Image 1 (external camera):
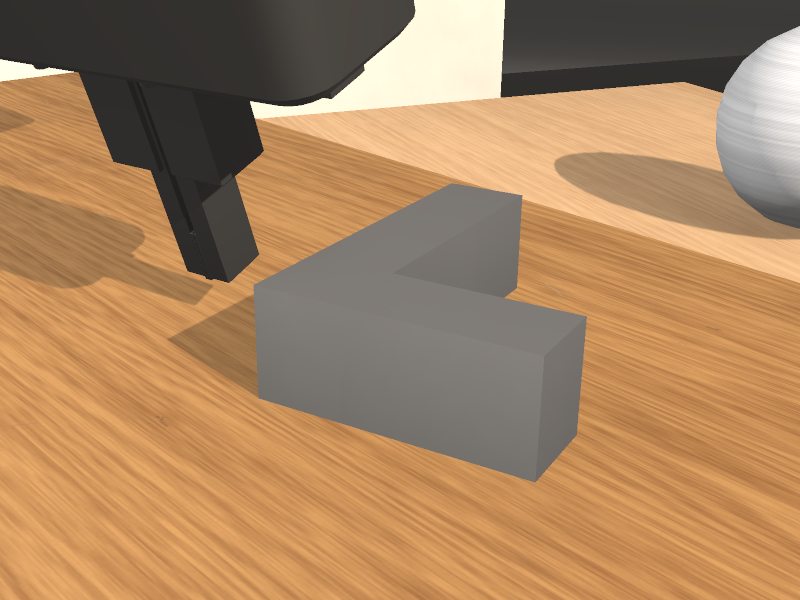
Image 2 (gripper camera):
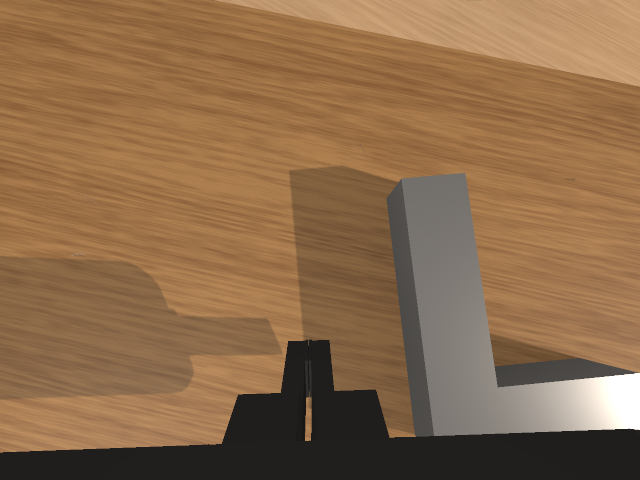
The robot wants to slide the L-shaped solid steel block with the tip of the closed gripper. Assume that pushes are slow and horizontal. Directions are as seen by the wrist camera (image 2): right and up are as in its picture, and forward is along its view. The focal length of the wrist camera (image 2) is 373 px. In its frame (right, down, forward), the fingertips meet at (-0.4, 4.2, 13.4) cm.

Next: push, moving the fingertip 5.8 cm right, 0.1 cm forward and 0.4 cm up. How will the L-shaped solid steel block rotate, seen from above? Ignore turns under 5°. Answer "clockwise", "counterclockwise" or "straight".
straight
